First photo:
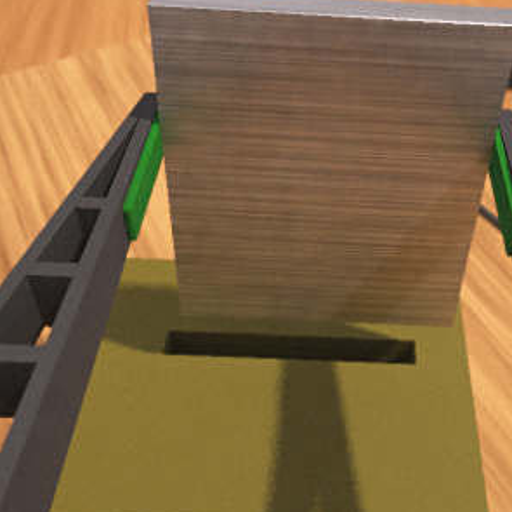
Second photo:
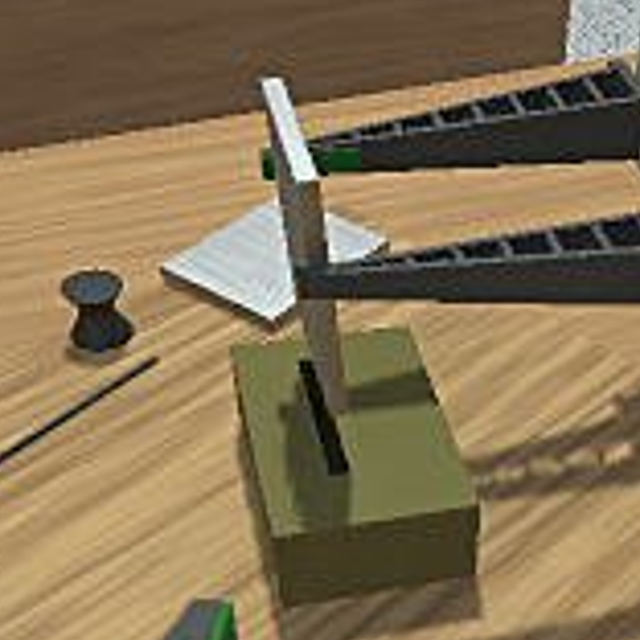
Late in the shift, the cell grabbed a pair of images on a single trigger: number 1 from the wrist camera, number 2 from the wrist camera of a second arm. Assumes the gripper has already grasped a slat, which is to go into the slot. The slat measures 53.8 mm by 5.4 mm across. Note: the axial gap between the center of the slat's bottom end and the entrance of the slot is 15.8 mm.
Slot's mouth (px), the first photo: [290, 347]
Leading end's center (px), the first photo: [317, 310]
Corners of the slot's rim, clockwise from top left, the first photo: [168, 330], [414, 340], [416, 364], [162, 354]
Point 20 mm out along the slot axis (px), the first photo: [291, 290]
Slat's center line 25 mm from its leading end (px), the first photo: [323, 221]
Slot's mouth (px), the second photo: [323, 413]
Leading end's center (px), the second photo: [321, 357]
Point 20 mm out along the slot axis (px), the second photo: [319, 357]
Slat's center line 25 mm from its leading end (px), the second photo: [310, 282]
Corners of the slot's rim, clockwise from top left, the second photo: [297, 360], [316, 358], [351, 472], [330, 475]
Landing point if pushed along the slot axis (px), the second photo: [324, 401]
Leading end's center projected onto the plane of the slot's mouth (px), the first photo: [315, 354]
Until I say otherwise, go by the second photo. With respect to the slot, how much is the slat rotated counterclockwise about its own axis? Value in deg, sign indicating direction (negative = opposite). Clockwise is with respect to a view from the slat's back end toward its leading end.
0
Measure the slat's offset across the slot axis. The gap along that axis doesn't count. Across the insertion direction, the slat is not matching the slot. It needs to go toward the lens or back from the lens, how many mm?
Toward the lens, 5.6 mm.
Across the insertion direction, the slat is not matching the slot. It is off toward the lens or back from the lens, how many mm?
Back from the lens, 5.6 mm.
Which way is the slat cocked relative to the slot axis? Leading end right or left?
Right
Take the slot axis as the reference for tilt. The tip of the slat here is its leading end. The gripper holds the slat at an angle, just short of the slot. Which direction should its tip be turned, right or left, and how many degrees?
Left, 4 degrees
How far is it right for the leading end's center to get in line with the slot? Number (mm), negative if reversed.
-0.7
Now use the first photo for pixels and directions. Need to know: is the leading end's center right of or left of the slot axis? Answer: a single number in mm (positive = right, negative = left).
5.4
